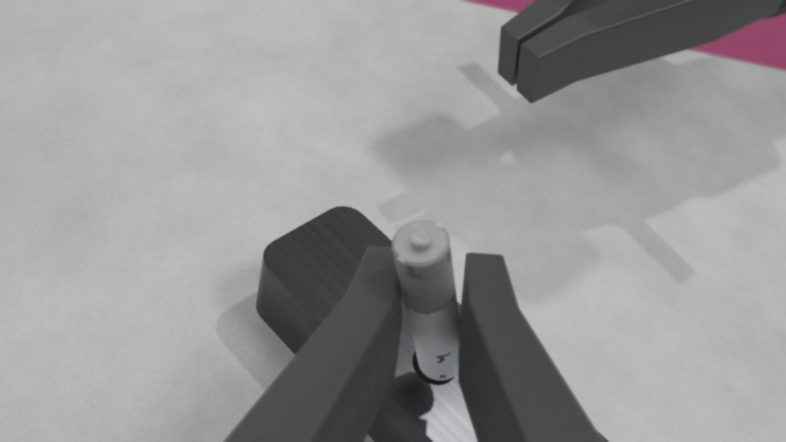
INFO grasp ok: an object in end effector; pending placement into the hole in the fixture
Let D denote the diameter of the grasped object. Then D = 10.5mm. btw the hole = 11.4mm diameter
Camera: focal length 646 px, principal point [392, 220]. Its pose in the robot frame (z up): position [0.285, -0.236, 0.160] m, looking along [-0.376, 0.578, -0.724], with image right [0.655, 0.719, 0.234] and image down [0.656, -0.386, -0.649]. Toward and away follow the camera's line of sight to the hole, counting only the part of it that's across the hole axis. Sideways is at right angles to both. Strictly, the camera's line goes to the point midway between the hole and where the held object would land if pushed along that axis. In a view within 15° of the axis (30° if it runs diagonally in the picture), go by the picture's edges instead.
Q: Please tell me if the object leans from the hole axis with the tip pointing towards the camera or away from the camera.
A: away

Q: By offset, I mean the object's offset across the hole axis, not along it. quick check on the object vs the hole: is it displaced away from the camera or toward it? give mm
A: toward the camera, 4 mm

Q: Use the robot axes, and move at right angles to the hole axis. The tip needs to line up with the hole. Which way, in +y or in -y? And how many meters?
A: +y, 0.004 m

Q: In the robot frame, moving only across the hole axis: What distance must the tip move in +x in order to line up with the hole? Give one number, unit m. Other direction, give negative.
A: -0.002

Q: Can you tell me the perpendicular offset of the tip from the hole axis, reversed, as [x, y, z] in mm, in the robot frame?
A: [-2.2, 3.7, 0.0]

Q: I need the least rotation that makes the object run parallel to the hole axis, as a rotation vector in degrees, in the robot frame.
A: [-17, 13, 0]

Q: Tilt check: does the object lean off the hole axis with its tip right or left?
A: right

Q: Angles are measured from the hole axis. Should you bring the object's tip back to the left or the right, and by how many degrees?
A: The left, 18°

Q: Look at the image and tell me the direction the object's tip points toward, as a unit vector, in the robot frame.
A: [0.23, 0.29, -0.93]

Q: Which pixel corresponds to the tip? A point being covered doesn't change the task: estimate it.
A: [441, 359]

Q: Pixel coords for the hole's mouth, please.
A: [434, 364]

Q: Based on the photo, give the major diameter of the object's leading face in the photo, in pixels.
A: 44 px

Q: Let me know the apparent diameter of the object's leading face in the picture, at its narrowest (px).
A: 39 px

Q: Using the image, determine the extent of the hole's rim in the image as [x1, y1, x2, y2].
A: [412, 343, 456, 385]

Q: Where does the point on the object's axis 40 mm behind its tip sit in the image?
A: [422, 255]

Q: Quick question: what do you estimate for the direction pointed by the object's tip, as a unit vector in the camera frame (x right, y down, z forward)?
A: [0.14, 0.64, 0.75]

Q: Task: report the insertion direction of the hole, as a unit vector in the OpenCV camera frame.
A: [-0.23, 0.65, 0.72]

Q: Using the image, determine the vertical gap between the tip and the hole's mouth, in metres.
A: 0.009 m

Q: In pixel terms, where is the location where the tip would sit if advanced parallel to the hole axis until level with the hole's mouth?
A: [430, 378]

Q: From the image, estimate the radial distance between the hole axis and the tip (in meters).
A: 0.004 m
